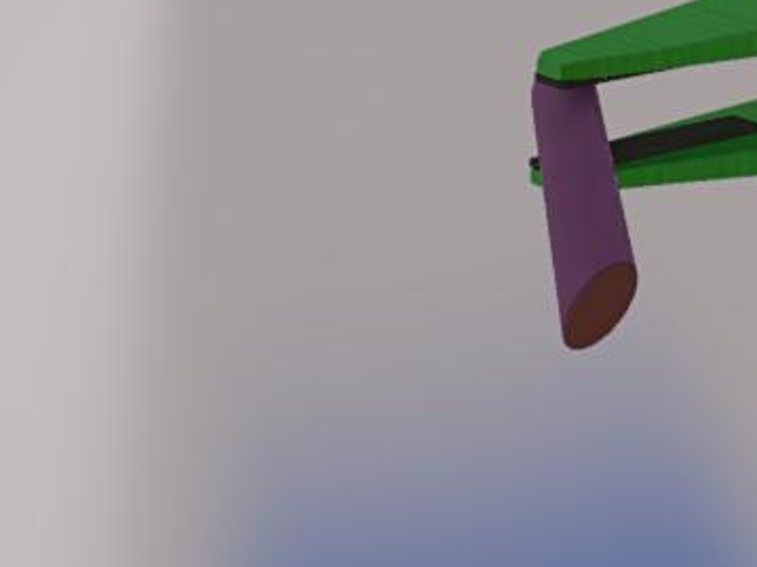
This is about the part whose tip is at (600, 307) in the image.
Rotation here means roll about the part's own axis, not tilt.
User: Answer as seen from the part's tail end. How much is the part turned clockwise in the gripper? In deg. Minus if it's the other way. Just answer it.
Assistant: -31
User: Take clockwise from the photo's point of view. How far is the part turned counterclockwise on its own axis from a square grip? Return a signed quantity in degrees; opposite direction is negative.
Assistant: -31
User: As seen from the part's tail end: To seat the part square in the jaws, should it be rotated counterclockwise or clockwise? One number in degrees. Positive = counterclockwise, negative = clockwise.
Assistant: -31
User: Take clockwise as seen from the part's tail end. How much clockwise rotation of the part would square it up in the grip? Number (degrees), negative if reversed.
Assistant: 31
